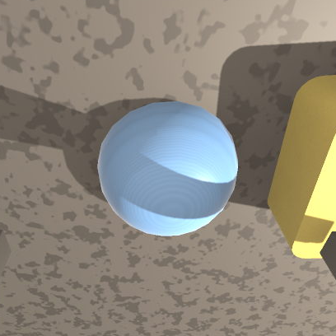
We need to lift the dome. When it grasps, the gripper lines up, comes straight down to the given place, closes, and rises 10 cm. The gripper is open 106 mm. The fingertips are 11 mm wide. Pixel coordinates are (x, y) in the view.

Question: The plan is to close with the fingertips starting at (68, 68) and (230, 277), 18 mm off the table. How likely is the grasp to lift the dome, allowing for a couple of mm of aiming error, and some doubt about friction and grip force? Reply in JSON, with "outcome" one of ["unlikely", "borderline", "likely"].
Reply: {"outcome": "unlikely"}
